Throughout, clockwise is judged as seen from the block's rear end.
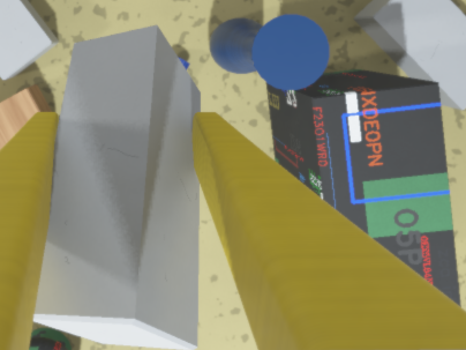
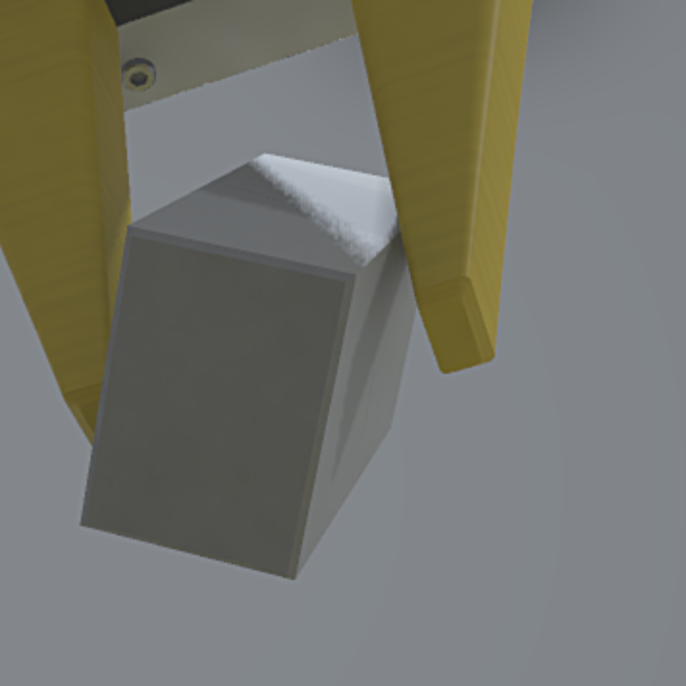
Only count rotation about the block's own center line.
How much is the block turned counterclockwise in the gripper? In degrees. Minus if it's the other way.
28
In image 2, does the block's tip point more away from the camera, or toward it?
toward
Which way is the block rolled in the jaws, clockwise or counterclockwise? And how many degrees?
28° counterclockwise
